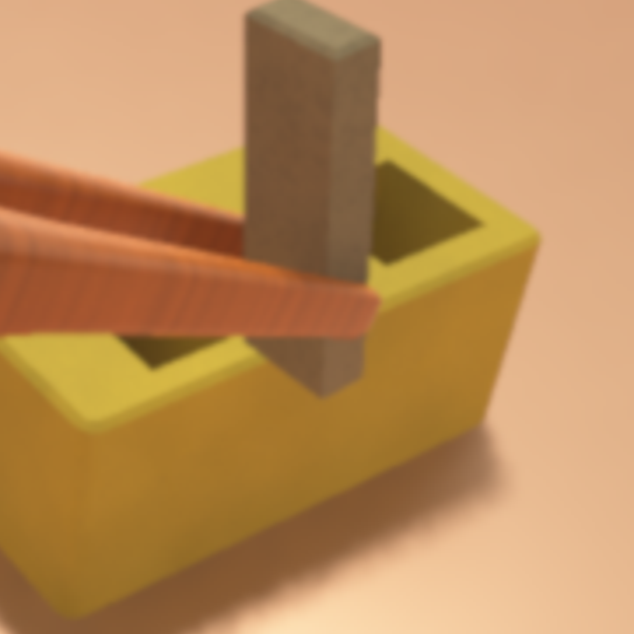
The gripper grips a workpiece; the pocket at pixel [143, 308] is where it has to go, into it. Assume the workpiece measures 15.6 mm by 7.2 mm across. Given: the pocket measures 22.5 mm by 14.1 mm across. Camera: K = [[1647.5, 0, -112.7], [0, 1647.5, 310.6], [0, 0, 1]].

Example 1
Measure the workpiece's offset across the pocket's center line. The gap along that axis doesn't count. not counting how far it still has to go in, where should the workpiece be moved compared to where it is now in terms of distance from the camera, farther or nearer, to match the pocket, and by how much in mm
farther, 13.9 mm
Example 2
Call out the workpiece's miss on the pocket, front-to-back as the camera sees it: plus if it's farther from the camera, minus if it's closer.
-13.9 mm
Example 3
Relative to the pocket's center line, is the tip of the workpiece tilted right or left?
Right
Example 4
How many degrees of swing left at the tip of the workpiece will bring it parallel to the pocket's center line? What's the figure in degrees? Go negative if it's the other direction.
8
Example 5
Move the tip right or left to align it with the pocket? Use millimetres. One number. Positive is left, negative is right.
23.1
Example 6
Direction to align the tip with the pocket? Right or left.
Left
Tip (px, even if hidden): (302, 364)
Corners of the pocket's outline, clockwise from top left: (60, 282), (134, 253), (230, 334), (152, 366)
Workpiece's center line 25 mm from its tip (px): (306, 214)
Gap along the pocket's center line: 5.8 mm
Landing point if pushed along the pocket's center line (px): (295, 396)
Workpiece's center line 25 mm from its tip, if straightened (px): (334, 215)
